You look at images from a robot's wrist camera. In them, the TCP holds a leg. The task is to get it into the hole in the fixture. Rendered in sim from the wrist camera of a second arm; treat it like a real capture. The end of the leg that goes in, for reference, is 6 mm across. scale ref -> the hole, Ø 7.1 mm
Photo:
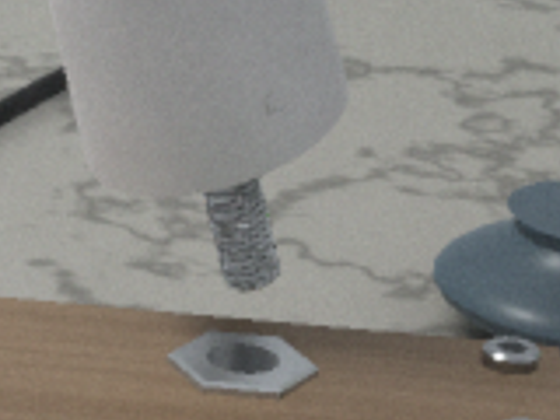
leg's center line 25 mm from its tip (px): (200, 61)
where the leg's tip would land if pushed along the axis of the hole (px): (251, 286)
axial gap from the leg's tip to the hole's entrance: 1.2 mm
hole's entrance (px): (243, 358)

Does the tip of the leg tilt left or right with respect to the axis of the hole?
right
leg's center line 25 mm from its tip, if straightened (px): (286, 34)
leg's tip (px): (253, 276)
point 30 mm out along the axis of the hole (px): (285, 51)

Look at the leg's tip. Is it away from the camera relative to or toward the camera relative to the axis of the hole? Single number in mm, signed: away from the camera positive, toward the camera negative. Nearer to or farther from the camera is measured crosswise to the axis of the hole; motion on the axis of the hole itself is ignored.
18.3

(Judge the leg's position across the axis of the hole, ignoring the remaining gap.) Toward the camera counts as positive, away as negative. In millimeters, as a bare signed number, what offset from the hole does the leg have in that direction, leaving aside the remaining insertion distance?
-18.3

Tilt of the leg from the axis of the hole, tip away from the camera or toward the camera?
away
